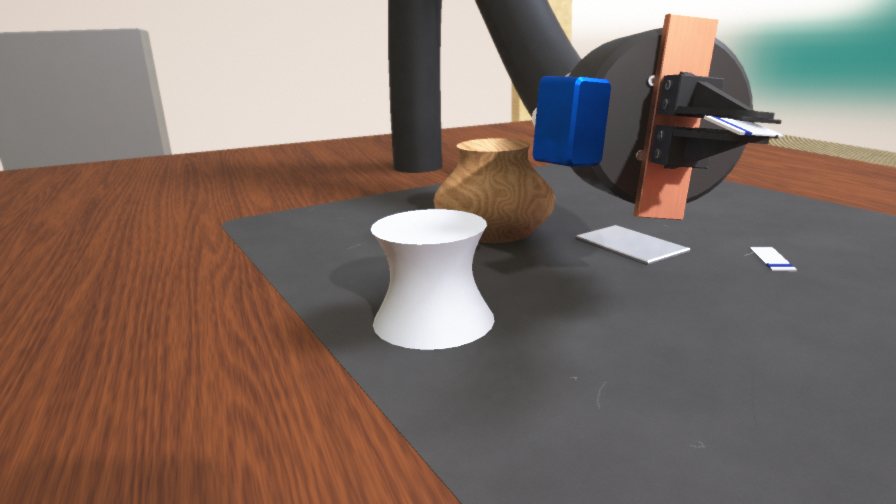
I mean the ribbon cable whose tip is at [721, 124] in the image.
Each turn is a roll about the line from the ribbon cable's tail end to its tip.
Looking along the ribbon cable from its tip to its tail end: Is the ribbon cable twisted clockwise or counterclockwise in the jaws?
Clockwise
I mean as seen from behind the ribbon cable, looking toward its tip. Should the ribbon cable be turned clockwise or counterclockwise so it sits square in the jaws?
Clockwise
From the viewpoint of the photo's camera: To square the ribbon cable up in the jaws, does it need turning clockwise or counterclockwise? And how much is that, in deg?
18° counterclockwise
